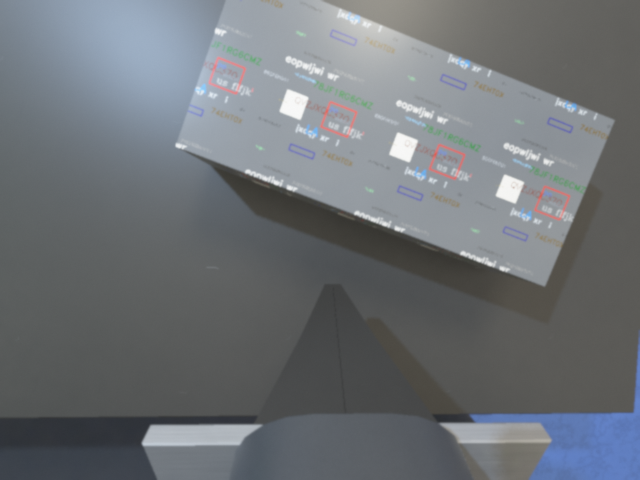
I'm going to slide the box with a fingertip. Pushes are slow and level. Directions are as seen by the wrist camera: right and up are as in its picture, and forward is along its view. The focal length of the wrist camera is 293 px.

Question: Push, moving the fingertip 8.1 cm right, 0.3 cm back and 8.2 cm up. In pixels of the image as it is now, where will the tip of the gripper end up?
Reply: (472, 151)

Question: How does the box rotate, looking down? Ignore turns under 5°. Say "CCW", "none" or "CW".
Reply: CCW

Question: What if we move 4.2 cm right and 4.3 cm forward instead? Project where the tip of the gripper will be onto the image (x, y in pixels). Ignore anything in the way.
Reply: (386, 281)

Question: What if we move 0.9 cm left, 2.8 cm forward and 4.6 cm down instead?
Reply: (317, 351)

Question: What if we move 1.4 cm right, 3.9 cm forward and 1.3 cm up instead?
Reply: (349, 264)

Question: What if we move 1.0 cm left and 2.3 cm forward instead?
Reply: (315, 285)
